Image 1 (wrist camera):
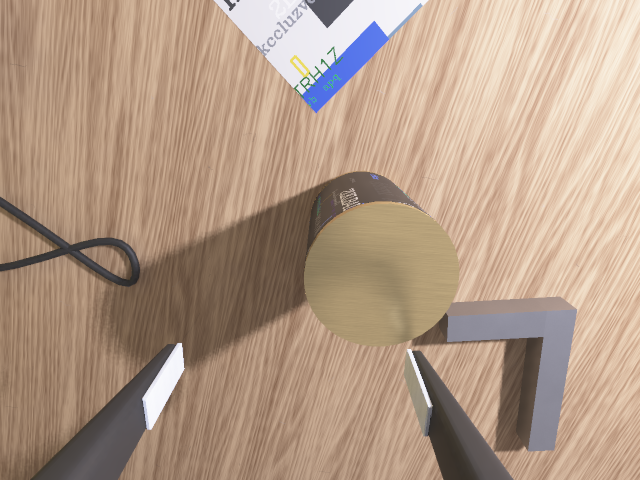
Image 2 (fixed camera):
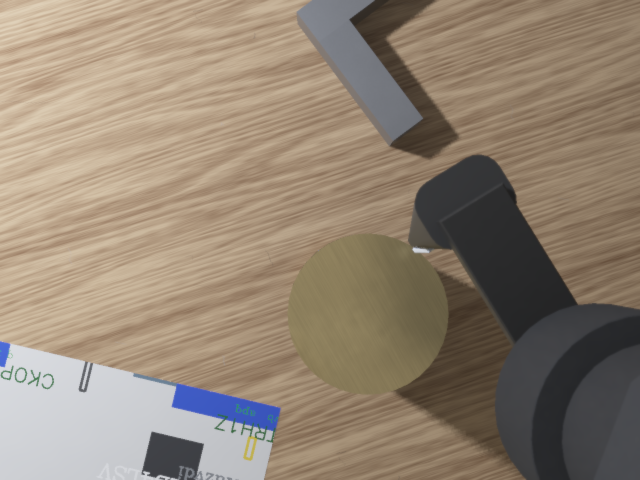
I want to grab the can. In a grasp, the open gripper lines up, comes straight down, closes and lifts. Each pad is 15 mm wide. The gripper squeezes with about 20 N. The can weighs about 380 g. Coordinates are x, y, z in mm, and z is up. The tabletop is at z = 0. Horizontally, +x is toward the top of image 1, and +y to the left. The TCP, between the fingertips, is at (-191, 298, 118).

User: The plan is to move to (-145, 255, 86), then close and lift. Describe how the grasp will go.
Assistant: It's held firmly, and lifts cleanly.
